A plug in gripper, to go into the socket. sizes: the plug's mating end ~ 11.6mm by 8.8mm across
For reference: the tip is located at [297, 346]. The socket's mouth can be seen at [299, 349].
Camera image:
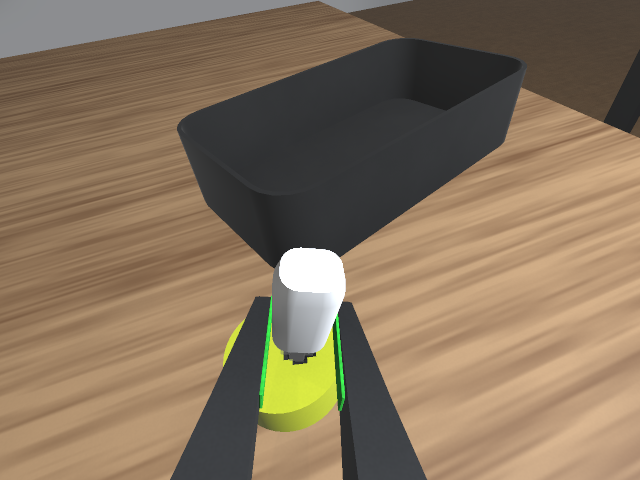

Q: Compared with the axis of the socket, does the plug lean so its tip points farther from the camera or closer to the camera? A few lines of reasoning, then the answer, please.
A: Tip at [297, 346]
50 mm back along its center line: [309, 282]
If it were straight, that would be at [272, 250]
The difference has a component of 35.4 px closer to the camera
At about 2.86 px/mm, that's 35.4 / 2.86 = 12.4 mm
Its upper end leans asin(12.4 / 50) = 14° that way, so its tip points farther from the camera
Final answer: Farther
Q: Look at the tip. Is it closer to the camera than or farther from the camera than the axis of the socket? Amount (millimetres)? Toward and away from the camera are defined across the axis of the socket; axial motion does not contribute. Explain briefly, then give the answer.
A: Tip at [297, 346], socket at [299, 349]
Gap along the axis ≈ 1.9 mm
Pushed straight in, it lands at [297, 348]
Its miss has a component of 1.4 px farther from the camera
Scale that way ≈ 2.45 px/mm
Offset = 1.4 / 2.45 = 0.6 mm
Final answer: 0.6 mm farther
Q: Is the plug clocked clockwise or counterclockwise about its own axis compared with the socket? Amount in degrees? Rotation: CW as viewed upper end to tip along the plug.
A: 5° clockwise
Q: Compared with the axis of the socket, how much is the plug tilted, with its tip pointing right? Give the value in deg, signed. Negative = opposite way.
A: -8
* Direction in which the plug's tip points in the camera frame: [-0.11, 0.56, 0.82]
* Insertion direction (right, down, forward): [0.09, 0.72, 0.69]
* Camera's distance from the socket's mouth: 13.5 cm
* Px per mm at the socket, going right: 2.7
